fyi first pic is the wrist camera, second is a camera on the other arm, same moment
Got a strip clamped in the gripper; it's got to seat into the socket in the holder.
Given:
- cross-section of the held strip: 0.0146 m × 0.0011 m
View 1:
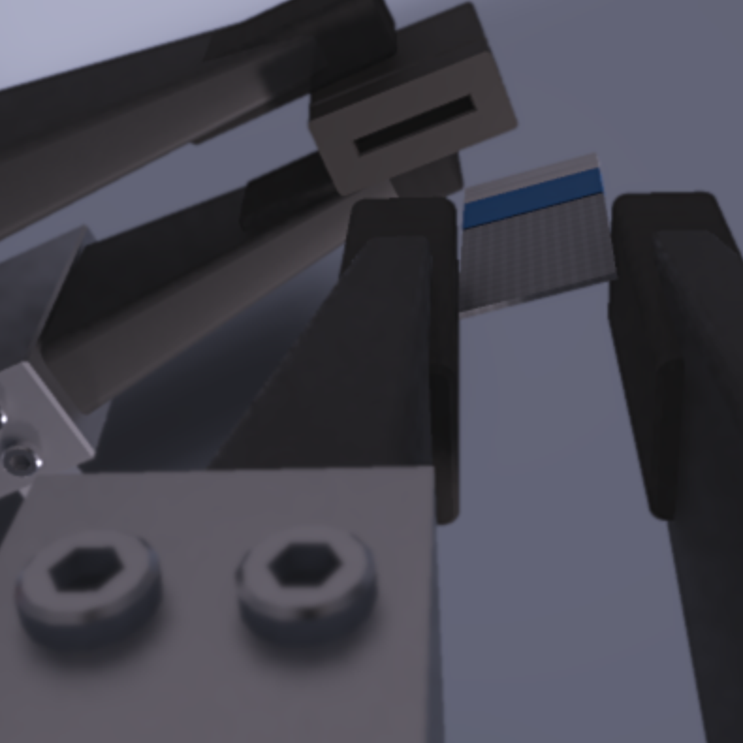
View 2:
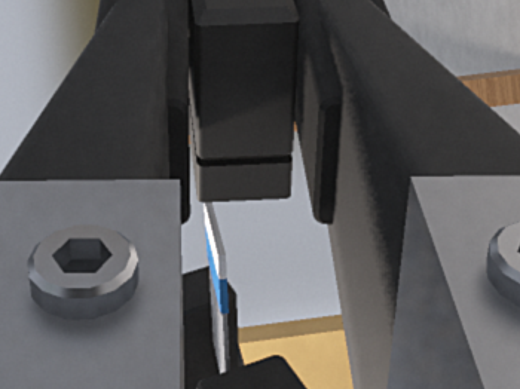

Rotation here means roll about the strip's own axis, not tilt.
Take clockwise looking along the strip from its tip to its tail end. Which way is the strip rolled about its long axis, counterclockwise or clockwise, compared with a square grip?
Clockwise
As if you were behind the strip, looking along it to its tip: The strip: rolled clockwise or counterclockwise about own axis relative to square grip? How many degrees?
16 degrees counterclockwise
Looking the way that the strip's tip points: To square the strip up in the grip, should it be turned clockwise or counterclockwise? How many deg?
16 degrees clockwise
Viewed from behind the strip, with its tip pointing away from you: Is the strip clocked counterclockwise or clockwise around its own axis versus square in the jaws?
Counterclockwise
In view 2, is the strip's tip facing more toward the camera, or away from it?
Toward
